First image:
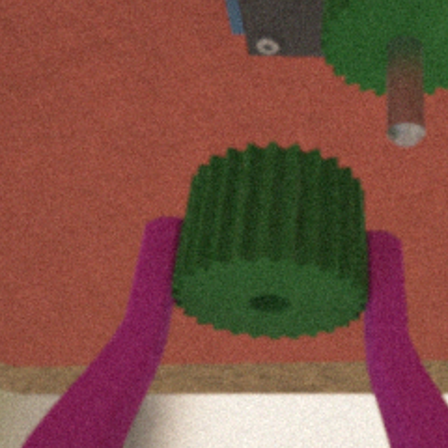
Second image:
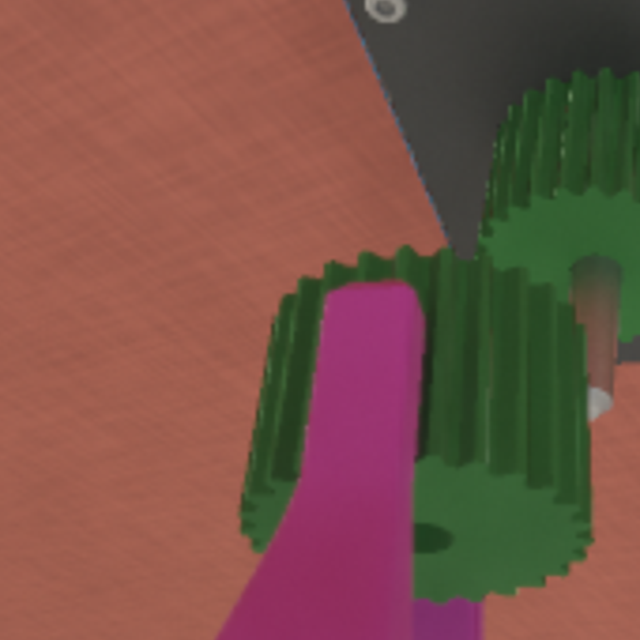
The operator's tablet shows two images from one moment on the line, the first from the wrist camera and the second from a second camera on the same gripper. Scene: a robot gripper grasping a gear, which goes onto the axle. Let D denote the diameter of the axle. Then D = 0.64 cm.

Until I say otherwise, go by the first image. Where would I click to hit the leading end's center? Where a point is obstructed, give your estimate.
[277, 195]

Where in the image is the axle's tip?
[406, 141]

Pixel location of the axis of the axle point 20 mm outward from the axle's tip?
[407, 253]

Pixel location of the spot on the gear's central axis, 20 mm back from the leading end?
[269, 301]

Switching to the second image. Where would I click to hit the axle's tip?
[583, 411]

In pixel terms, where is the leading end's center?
[430, 343]

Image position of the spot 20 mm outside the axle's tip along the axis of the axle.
[567, 579]

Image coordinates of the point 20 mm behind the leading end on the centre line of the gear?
[416, 533]

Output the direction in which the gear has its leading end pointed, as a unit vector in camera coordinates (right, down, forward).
[0.03, -0.79, 0.61]

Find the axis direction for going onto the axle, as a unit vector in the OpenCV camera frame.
[0.14, -0.77, 0.62]

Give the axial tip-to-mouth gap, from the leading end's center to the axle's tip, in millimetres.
5.5 mm

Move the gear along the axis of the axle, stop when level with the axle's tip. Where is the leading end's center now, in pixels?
[439, 299]

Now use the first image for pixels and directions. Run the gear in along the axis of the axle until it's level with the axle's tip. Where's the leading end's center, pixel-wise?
[280, 169]

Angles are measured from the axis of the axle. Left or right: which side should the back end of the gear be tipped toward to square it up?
Left

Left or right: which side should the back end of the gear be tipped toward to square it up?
Left

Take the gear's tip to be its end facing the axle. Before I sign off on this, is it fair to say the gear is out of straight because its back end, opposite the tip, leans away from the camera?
No

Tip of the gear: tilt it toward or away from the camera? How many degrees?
Toward, 6°

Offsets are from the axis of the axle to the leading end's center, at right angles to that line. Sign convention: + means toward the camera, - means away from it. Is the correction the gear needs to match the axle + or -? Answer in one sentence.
The correction is +.

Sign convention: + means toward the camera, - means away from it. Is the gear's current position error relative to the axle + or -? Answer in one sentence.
The error is -.
